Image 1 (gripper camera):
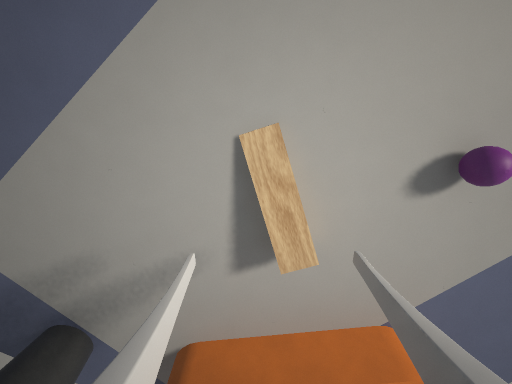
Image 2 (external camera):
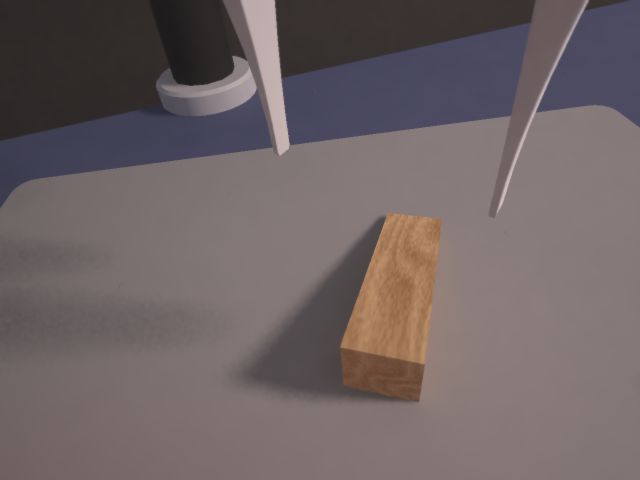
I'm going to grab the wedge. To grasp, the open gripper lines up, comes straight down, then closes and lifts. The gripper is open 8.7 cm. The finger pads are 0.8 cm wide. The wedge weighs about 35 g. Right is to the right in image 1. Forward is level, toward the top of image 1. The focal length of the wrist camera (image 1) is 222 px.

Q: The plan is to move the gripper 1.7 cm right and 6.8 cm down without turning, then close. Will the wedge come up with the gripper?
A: Yes.

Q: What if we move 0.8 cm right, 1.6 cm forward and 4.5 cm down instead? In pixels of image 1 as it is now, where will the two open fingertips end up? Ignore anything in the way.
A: (220, 201) and (341, 199)

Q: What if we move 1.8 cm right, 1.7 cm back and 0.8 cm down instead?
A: (230, 273) and (373, 272)

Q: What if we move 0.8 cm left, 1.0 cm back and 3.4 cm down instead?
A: (197, 241) and (320, 239)

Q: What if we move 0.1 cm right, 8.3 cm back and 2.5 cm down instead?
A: (213, 328) and (325, 327)
